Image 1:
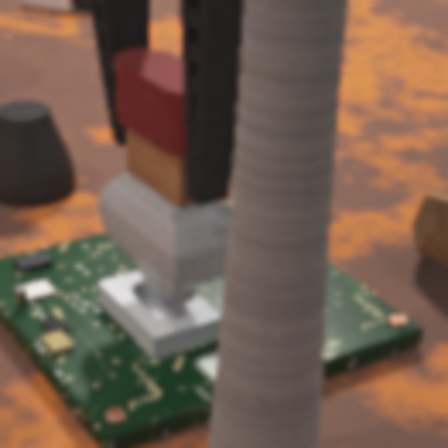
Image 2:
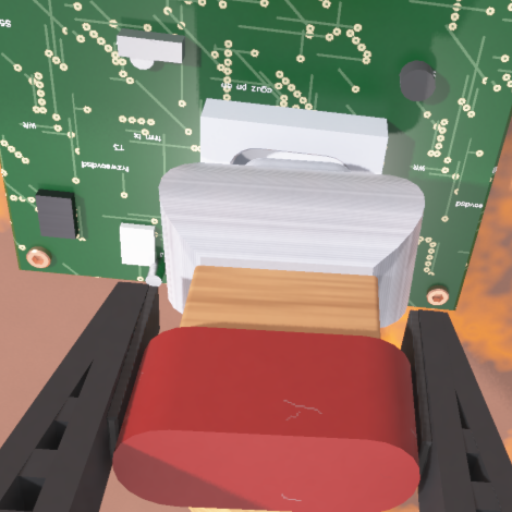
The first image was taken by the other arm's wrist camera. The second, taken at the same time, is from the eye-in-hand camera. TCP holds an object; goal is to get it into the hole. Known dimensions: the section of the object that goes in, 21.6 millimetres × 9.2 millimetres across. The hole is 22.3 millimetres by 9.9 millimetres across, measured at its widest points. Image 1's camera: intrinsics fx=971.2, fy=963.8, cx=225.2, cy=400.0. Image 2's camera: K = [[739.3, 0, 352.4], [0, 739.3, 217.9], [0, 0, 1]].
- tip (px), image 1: [168, 286]
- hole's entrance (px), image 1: [159, 299]
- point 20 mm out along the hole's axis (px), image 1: [158, 236]
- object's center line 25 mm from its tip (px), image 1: [167, 205]
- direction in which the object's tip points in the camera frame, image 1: [-0.03, 0.79, 0.61]
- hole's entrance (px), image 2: [290, 176]
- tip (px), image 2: [297, 180]
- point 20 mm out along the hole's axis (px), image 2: [282, 242]
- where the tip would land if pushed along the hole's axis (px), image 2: [299, 167]
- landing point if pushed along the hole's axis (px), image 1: [168, 299]
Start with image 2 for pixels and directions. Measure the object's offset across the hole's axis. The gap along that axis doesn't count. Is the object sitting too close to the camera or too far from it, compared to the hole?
Too close
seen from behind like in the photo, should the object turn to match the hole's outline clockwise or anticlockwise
clockwise
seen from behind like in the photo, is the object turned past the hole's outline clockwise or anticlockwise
anticlockwise
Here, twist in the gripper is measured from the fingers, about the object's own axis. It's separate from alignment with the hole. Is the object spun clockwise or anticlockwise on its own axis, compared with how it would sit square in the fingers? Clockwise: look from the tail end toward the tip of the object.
anticlockwise
